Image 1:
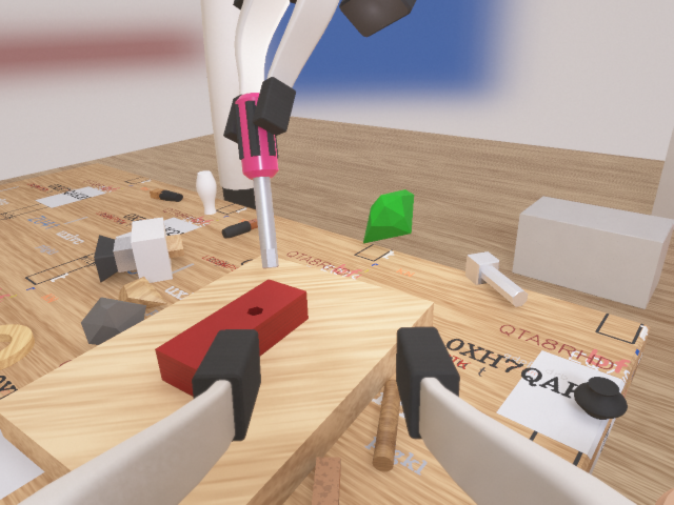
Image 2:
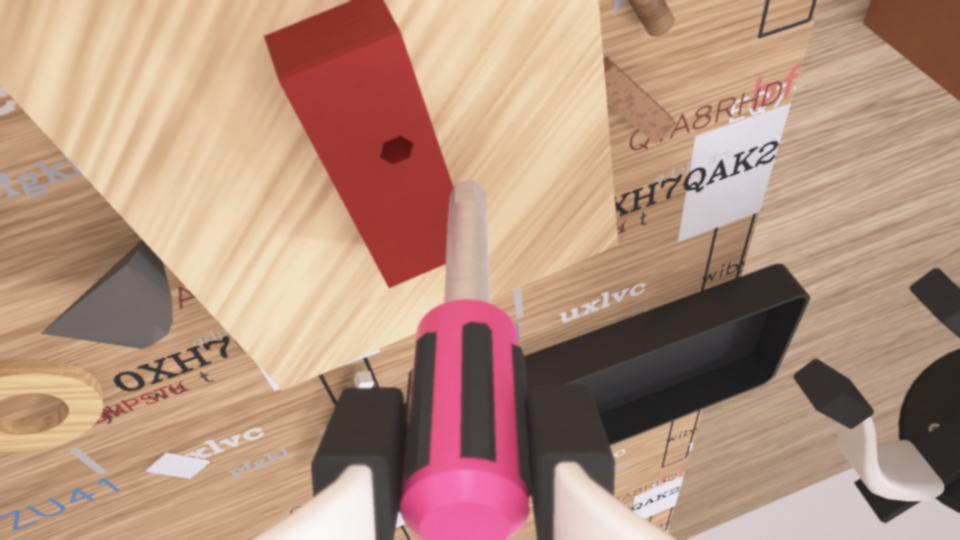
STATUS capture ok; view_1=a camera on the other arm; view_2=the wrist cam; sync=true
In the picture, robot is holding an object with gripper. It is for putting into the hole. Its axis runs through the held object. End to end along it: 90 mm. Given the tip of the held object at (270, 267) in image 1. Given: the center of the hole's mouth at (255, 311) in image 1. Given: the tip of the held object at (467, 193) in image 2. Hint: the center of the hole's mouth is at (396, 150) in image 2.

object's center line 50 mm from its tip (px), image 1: (260, 173)

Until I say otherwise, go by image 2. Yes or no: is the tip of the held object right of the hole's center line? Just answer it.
yes

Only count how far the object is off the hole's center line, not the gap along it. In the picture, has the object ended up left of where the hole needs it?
No

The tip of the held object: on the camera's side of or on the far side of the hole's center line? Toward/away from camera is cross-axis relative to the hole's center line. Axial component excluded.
camera's side

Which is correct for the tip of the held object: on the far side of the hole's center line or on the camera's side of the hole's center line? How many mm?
camera's side, 4 mm
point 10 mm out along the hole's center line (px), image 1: (253, 295)

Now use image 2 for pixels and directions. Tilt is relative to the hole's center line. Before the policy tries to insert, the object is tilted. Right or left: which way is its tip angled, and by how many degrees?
Right, 15 degrees
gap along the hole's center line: 28 mm

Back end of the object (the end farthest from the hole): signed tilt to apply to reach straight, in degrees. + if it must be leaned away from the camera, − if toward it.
18°

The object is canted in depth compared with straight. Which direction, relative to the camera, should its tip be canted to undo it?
Toward the camera

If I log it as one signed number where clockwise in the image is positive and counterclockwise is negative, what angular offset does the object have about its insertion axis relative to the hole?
4°

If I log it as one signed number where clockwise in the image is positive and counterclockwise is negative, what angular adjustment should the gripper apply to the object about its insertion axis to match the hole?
-4°
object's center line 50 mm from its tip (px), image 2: (466, 336)
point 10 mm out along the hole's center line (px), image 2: (407, 174)
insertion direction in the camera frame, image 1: [0.03, 0.90, 0.42]
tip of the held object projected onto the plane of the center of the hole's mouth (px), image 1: (275, 313)
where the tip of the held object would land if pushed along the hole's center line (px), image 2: (431, 122)

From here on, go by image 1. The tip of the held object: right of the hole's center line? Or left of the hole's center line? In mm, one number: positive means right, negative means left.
11

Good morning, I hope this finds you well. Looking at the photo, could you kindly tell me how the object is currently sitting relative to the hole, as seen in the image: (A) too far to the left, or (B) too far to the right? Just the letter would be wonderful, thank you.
B
